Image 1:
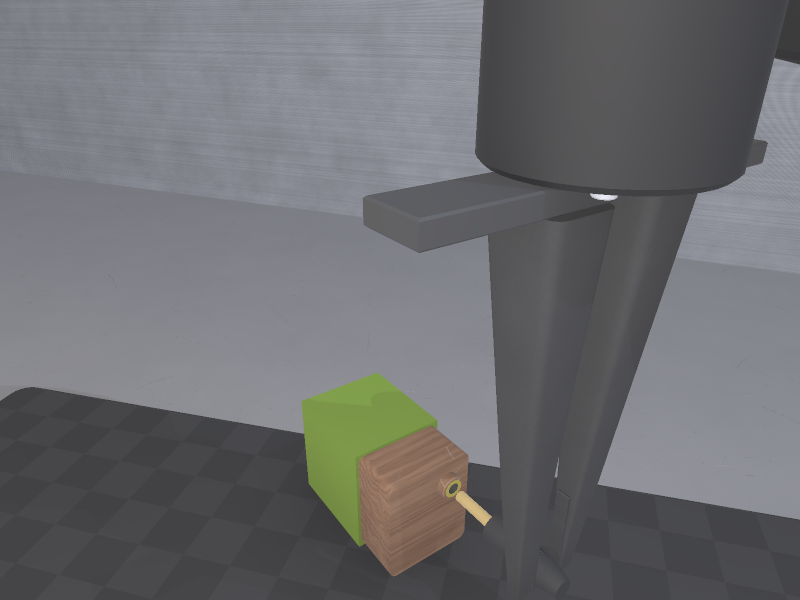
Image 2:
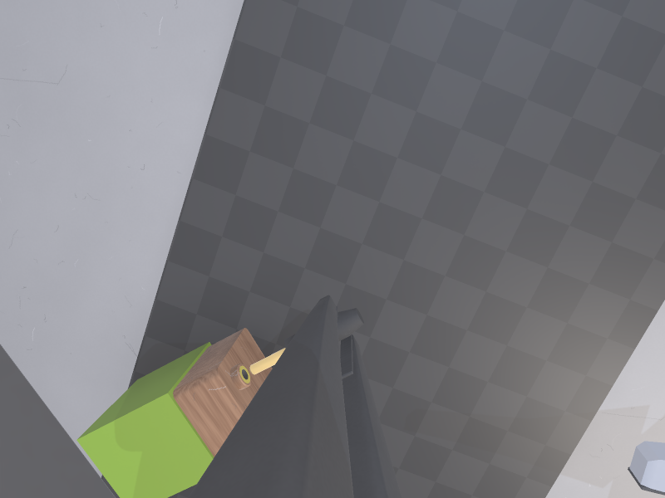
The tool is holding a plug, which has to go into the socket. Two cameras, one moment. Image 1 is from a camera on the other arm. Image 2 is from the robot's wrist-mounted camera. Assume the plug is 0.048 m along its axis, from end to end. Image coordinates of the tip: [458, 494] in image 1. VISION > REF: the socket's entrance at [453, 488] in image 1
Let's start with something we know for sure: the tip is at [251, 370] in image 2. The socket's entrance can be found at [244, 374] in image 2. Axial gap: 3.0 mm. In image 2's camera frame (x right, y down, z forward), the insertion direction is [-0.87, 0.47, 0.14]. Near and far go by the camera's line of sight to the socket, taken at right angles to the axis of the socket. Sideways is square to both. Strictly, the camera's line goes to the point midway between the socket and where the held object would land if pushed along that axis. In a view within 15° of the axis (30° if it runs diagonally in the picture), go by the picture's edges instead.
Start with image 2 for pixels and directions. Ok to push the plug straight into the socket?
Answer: Yes. It's lined up and straight, so push it straight in.

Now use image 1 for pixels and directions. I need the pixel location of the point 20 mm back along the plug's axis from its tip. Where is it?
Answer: [497, 530]

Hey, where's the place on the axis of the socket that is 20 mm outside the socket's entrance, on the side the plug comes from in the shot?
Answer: [491, 523]

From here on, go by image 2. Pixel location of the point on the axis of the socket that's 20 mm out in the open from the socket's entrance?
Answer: [288, 352]

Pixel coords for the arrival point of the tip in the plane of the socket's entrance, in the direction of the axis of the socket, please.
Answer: [245, 373]

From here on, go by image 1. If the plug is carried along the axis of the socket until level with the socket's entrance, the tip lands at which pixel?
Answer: [453, 489]
